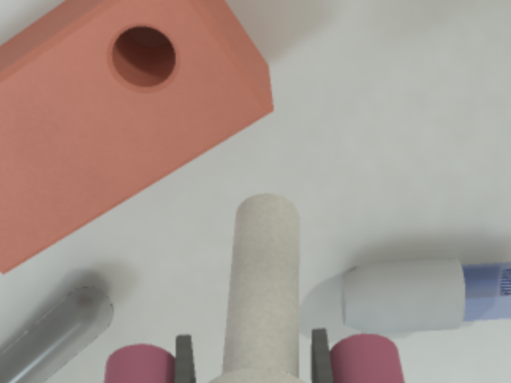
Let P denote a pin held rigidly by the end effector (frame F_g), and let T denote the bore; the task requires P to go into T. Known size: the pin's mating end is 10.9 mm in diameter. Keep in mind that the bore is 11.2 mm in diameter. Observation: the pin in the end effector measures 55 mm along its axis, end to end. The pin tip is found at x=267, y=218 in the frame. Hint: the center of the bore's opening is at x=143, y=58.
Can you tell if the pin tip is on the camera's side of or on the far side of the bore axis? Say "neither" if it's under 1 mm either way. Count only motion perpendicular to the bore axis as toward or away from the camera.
Far side

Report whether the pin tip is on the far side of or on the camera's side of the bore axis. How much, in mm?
18.7 mm to the far side

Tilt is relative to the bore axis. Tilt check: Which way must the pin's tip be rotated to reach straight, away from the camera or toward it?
The tip must be rotated 10° away from the camera.

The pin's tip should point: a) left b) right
a

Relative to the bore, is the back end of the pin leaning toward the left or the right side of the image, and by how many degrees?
Toward the left side, 3 degrees

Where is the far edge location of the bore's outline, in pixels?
x=143, y=89

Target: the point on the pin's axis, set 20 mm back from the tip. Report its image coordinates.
x=263, y=303

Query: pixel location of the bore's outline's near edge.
x=143, y=27

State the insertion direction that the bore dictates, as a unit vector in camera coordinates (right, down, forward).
[-0.04, -0.57, 0.82]

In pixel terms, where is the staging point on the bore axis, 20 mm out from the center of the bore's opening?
x=134, y=106

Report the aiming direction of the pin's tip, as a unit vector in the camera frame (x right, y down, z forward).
[0.03, -0.70, 0.72]

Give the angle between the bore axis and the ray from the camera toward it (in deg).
22

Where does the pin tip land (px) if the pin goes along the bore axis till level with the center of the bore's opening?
x=262, y=160

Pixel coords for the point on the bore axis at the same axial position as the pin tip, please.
x=133, y=109
